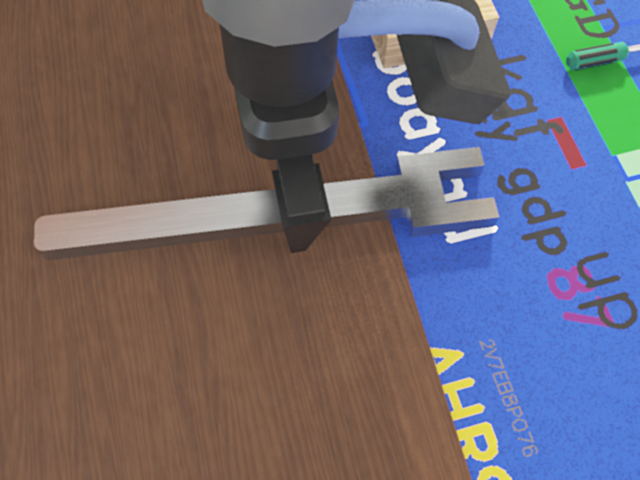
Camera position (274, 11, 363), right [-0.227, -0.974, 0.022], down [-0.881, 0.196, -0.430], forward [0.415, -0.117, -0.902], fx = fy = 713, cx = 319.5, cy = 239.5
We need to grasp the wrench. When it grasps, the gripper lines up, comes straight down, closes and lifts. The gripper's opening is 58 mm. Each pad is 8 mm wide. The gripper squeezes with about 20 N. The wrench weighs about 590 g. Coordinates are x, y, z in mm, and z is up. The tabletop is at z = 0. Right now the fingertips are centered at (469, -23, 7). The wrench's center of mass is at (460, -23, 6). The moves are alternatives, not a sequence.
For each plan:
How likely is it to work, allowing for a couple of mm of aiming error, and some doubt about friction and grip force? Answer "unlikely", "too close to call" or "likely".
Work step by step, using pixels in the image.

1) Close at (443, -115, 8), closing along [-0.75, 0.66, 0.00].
Open fingertips: (433, 243) and (473, 164)
Their height above the table: 8 mm
Way in: a finger hits the wrench at (481, 161).
Answer: unlikely

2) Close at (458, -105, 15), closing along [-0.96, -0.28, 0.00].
Open fingertips: (403, 140) and (459, 218)
Their height above the table: 15 mm
Way in: clear.
Between the pads: nothing. They close 2 mm short of it.
Answer: unlikely

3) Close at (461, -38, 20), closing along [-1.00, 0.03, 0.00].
Open fingertips: (305, 147) and (325, 237)
Their height above the table: 20 mm
Way in: clear.
Between the pads: nothing. They close 8 mm short of it.
Answer: unlikely
